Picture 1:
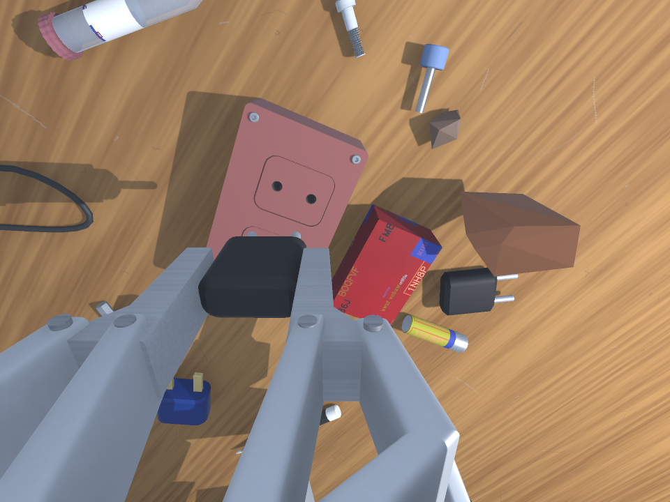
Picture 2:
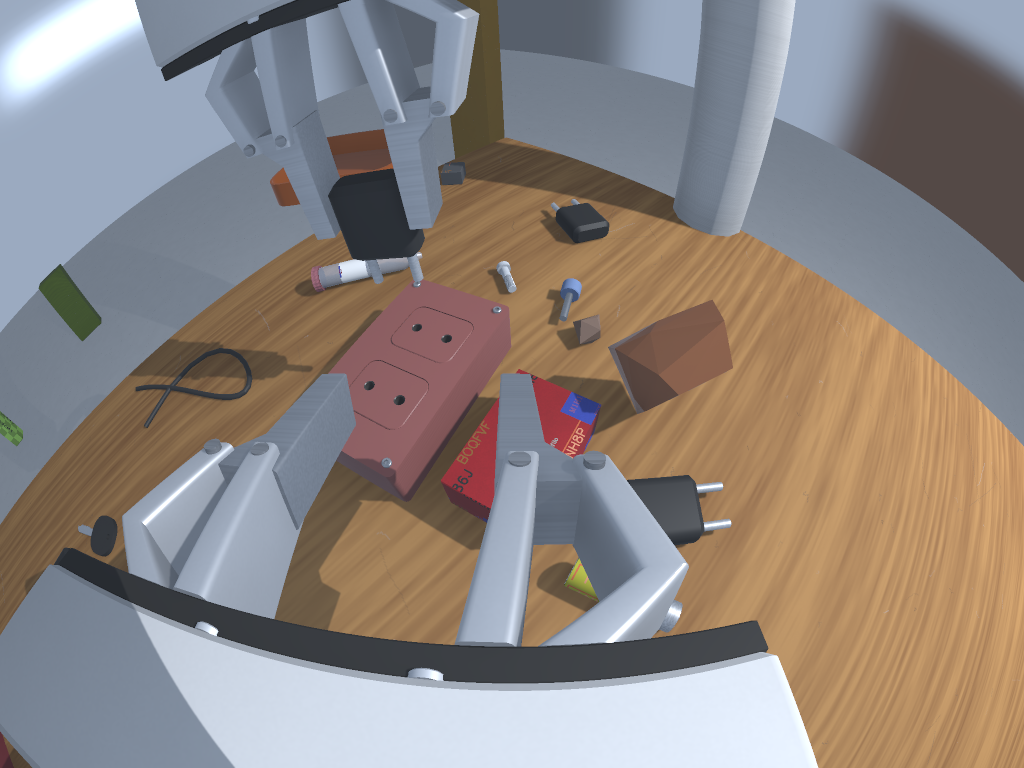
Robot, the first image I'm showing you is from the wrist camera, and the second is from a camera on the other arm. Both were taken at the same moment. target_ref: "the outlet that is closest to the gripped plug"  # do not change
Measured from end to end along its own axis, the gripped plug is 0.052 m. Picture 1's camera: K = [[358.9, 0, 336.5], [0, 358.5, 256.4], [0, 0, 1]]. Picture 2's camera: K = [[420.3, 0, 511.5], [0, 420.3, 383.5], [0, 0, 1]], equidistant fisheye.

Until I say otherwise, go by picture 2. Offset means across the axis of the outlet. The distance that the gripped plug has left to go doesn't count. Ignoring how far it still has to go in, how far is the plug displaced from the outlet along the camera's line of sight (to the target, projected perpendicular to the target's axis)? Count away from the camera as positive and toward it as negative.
-3 mm
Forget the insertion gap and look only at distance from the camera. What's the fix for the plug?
Move it away from the camera.
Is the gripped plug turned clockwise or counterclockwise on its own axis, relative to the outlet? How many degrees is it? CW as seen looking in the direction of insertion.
Counterclockwise, 22.3 deg
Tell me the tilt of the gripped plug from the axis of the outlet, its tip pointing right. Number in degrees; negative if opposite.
2.0
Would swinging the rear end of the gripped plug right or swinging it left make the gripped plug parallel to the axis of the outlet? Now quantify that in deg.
Right, 2.0 deg
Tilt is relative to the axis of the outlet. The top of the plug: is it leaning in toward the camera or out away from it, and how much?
Out away from the camera, 2.0 degrees
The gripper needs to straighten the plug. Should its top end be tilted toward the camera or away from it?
toward
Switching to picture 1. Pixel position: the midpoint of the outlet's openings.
(294, 192)
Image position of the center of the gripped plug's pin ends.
(274, 235)
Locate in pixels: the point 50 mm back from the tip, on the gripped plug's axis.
(248, 300)
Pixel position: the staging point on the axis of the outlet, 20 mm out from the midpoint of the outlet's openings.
(291, 205)
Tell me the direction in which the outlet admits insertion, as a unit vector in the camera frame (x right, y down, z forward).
[-0.04, -0.47, 0.88]
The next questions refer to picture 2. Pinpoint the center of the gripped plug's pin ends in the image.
(398, 280)
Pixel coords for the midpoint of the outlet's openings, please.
(431, 333)
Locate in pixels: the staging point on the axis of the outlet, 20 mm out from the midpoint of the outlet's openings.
(424, 305)
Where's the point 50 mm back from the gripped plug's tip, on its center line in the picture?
(366, 180)
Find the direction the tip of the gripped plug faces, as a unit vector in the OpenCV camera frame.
[0.08, 0.60, 0.80]
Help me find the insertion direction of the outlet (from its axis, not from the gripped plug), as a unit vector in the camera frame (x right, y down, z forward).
[0.04, 0.58, 0.81]
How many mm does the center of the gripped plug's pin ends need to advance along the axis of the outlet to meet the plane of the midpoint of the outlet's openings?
41 mm
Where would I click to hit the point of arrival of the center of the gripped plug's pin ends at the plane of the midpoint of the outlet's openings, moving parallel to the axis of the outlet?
(417, 341)
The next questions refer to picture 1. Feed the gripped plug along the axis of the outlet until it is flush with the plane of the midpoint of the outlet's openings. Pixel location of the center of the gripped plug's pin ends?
(282, 203)
